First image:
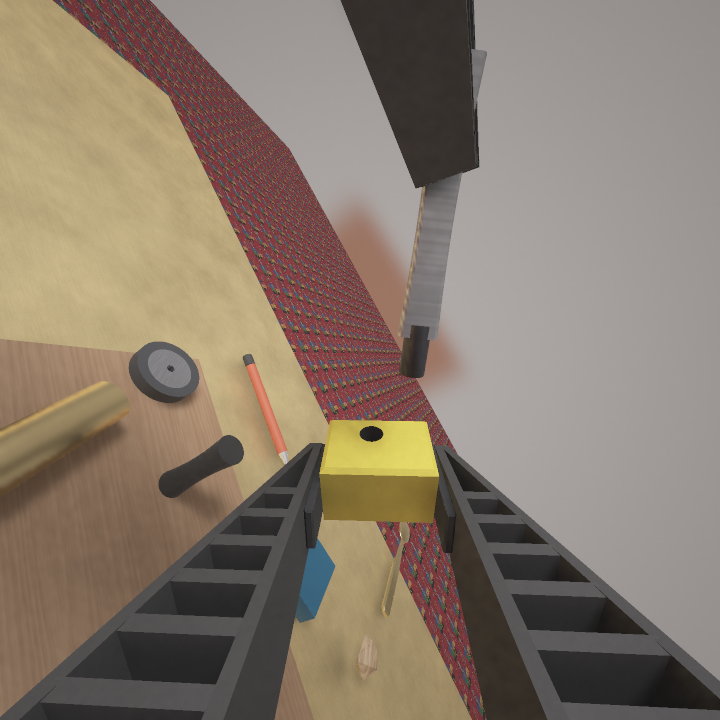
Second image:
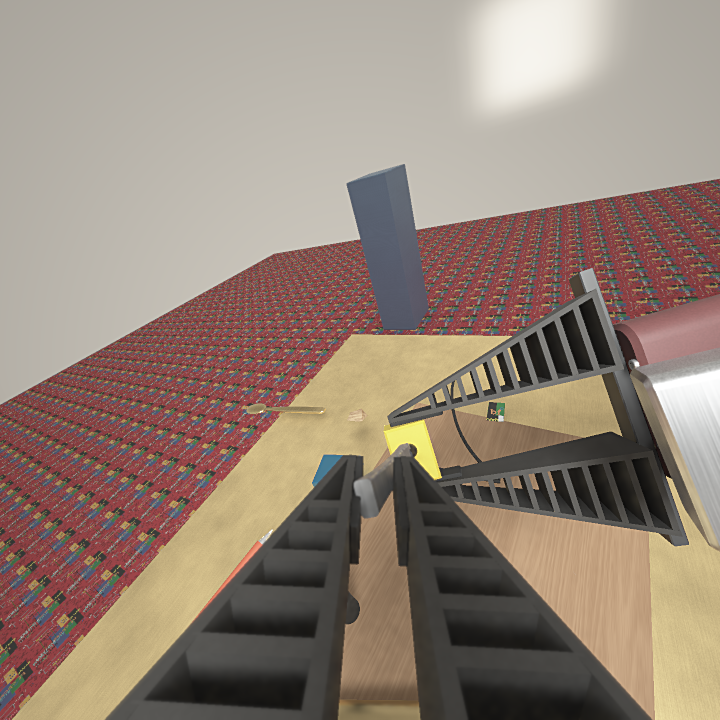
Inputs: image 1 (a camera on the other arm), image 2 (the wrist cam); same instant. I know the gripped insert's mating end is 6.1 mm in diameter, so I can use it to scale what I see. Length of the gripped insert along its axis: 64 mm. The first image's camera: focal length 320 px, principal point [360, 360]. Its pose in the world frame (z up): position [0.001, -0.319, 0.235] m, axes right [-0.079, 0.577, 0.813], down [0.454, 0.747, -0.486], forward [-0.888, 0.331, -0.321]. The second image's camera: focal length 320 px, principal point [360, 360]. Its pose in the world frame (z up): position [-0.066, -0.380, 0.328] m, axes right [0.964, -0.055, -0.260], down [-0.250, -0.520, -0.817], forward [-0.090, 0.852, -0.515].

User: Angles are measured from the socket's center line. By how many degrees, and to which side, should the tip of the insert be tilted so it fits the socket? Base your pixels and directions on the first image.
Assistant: 5.5° to the right

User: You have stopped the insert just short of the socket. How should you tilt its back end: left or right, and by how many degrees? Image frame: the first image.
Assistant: Left, 5.5°

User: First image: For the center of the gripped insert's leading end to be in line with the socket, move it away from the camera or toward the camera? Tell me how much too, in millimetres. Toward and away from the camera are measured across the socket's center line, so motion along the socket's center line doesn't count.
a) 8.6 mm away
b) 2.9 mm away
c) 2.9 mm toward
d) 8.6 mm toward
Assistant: b

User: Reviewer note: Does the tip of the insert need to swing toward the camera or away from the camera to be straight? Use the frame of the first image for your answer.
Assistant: The tip needs to swing 11.9° away from the camera.
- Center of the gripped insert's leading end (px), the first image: [411, 374]
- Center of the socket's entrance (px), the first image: [371, 433]
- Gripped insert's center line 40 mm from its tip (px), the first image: [439, 193]
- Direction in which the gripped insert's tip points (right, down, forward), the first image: [-0.10, 0.96, 0.27]
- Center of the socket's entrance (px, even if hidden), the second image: [406, 460]
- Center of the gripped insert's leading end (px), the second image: [410, 450]
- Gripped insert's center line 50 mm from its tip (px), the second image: [380, 482]
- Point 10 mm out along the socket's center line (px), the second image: [407, 466]
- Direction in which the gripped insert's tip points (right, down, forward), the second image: [0.32, 0.08, 0.94]
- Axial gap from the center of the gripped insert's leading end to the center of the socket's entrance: 21.7 mm
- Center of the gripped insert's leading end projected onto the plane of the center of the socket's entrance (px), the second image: [408, 440]
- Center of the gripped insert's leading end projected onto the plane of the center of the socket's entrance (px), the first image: [406, 442]
